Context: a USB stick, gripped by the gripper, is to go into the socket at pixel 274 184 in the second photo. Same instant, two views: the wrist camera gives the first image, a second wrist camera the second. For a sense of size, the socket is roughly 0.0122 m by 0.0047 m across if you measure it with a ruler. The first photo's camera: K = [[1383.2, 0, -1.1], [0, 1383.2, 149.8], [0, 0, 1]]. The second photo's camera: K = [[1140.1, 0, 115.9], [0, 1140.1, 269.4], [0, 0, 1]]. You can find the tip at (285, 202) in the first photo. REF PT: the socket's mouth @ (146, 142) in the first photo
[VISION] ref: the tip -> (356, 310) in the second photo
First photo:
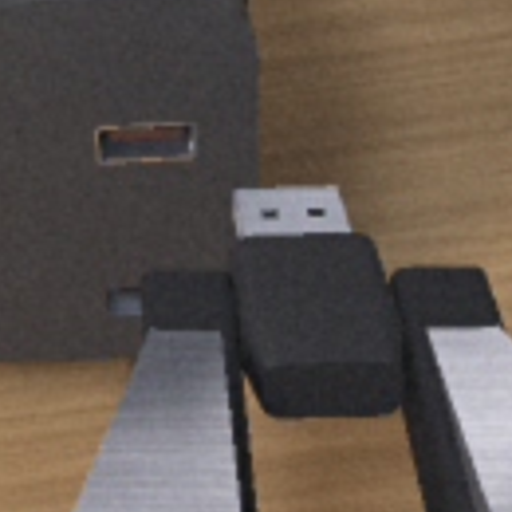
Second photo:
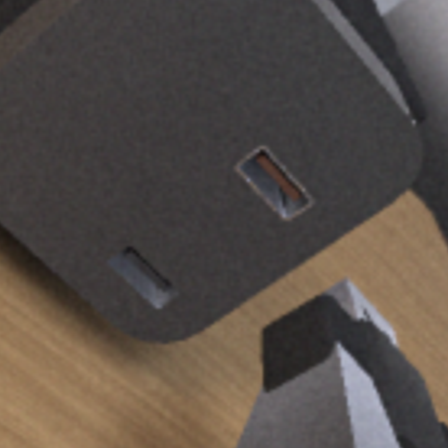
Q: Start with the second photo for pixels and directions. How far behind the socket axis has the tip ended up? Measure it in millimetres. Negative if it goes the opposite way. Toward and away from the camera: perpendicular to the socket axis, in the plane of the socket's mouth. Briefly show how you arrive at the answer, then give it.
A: The second photo: tip at (356, 310), socket at (274, 184)
The first photo: tip at (285, 202), socket at (146, 142)
Let g be the gap along the axis, d the offset away from the second photo's camera, and s the offset to the right in the second photo
s ≈ 7.1 mm
In the second photo it looks 20.2 mm out along the axis: 0.52 g + 0.86 d - 0.03 s = 20.2
In the first photo it looks 15.7 mm across the axis (right is positive): 0.89 d + 0.46 s = 15.7
Solving: g = 16.2 mm, d = 14.0 mm
Final answer: 14.0

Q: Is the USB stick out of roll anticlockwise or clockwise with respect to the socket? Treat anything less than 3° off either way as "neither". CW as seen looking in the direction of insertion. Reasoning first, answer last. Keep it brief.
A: Across its tip, its midline runs from (343, 318) to (370, 302)
Matched to the socket, that would run from (344, 318) to (369, 301)
So it's rolled about 1° clockwise
Final answer: neither
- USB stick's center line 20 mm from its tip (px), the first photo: (311, 306)
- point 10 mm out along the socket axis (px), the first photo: (150, 184)
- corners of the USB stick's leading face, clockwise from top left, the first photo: (234, 188), (337, 184), (335, 216), (234, 219)
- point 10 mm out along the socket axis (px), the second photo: (282, 219)
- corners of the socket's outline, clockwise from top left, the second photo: (237, 166), (262, 148), (311, 201), (286, 219)
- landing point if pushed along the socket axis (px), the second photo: (339, 247)
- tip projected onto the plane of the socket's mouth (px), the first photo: (268, 131)

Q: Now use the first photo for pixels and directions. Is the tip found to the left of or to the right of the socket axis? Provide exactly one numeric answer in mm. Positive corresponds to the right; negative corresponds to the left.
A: 15.7
